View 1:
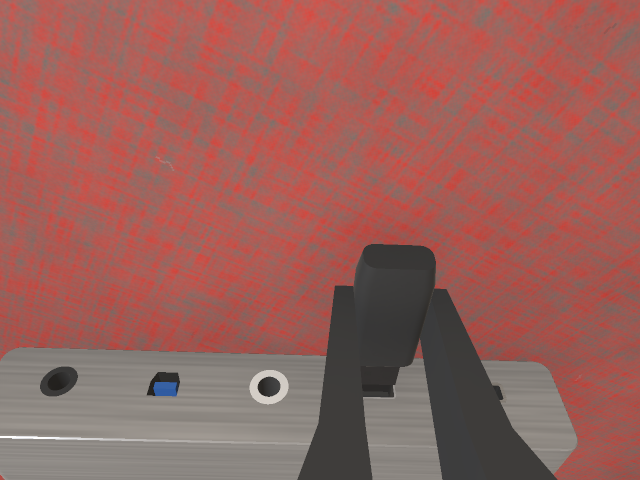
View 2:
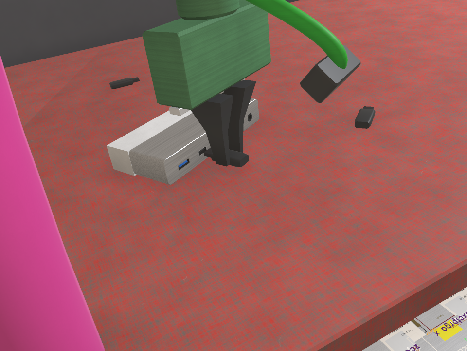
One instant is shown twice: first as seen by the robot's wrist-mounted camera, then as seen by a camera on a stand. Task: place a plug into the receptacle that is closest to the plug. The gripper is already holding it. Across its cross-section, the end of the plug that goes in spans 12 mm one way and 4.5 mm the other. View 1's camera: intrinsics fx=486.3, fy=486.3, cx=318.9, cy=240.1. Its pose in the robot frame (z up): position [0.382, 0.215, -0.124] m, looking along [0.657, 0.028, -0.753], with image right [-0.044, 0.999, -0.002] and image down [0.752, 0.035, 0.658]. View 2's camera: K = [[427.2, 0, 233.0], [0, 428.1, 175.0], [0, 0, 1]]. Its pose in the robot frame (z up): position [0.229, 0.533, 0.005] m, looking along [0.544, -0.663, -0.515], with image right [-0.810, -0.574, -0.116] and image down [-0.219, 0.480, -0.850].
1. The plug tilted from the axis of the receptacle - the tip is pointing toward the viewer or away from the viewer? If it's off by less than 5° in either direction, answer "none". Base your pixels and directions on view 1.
none

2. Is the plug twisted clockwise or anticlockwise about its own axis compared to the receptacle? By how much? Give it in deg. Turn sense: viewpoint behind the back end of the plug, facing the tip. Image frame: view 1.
0°
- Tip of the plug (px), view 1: (373, 378)
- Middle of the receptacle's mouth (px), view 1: (372, 389)
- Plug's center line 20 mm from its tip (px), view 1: (382, 334)
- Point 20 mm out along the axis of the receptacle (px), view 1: (380, 348)
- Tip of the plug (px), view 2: (207, 151)
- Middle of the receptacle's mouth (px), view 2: (202, 150)
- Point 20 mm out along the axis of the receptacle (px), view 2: (217, 154)
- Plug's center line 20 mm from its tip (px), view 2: (222, 155)
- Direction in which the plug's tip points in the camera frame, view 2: [-0.81, -0.22, 0.54]
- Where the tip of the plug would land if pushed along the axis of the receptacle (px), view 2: (202, 150)
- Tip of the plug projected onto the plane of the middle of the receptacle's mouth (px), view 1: (371, 389)
